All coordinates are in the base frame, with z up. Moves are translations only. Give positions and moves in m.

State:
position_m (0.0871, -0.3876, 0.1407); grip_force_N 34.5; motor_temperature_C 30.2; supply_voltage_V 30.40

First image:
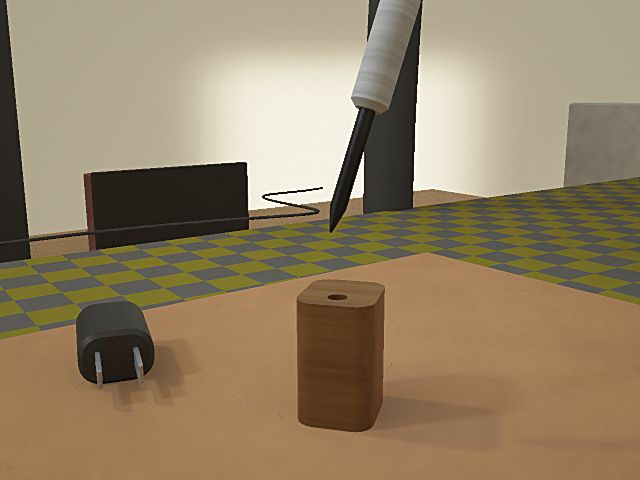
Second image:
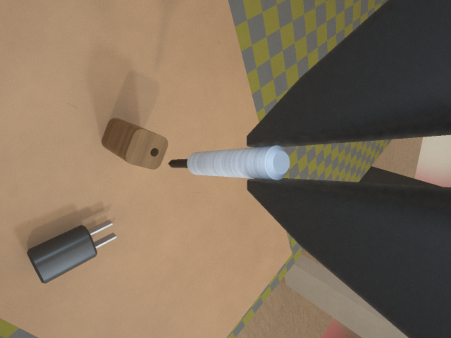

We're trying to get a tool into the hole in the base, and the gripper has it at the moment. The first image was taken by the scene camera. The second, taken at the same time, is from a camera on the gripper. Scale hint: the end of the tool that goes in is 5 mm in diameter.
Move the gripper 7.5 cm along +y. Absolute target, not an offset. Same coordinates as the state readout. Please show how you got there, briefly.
Now at (0.0871, -0.3876, 0.1407)
Move by (0.0000, 0.0750, 0.0000)
x: 0.0871 + 0.0000 = 0.0871
y: -0.3876 + 0.0750 = -0.3126
z: 0.1407 + 0.0000 = 0.1407
=> (0.0871, -0.3126, 0.1407)
